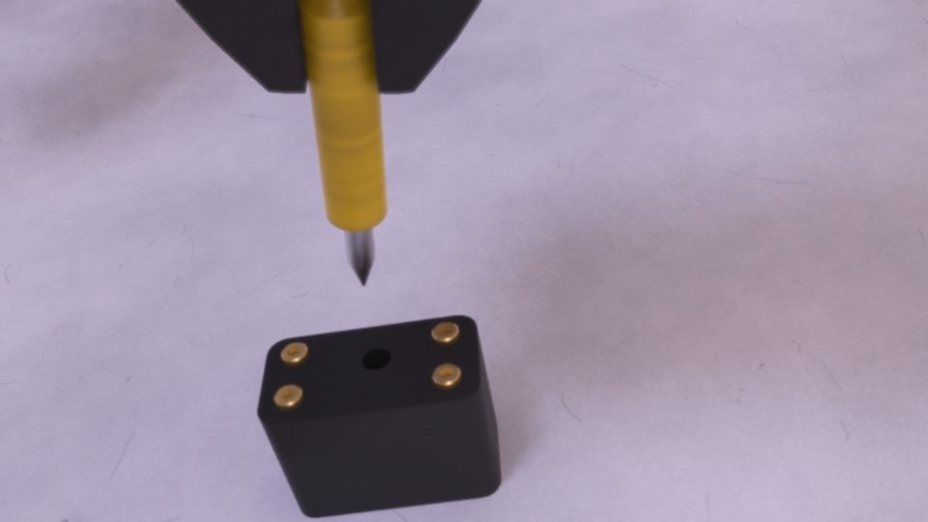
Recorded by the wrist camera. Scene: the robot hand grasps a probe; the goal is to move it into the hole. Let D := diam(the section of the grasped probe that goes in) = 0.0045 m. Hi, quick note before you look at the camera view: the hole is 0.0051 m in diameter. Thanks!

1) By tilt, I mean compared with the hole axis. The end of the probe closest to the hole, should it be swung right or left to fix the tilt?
It should be swung right.

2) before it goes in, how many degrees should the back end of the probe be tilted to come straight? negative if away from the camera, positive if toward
-11°

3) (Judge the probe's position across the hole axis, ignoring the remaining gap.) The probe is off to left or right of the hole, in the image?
Right

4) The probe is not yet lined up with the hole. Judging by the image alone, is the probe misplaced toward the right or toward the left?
Toward the right

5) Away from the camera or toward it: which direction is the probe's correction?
Toward the camera.
